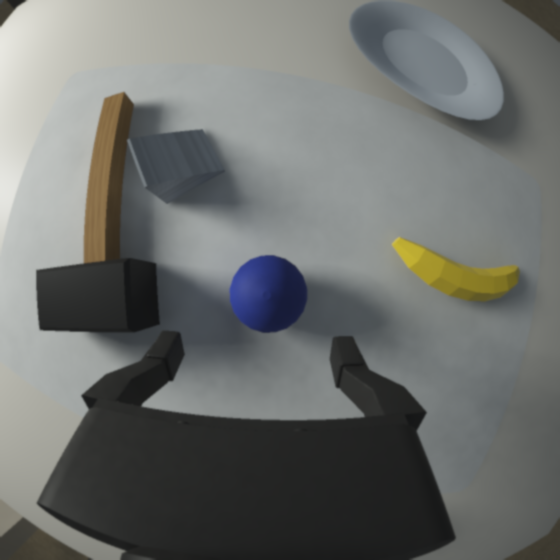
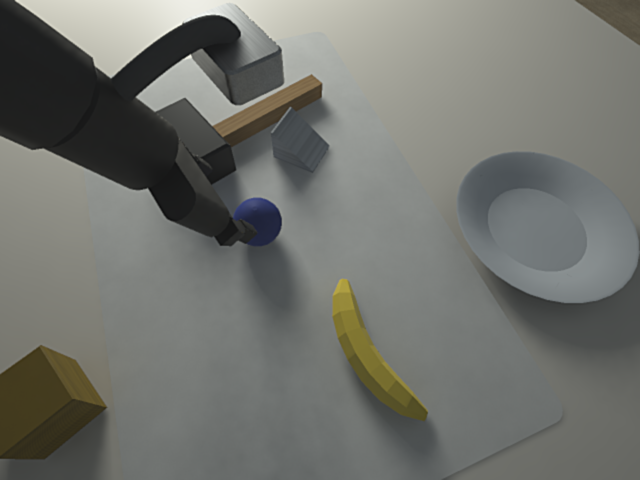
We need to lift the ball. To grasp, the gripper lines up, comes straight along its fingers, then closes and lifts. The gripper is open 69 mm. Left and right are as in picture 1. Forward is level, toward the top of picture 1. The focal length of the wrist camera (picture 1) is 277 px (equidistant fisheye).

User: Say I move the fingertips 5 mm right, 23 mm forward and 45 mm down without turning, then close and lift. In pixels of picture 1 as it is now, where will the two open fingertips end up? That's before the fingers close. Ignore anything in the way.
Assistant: (214, 293) and (326, 295)

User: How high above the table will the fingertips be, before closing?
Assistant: 28 mm

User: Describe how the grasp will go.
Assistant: It's held firmly, and lifts cleanly.
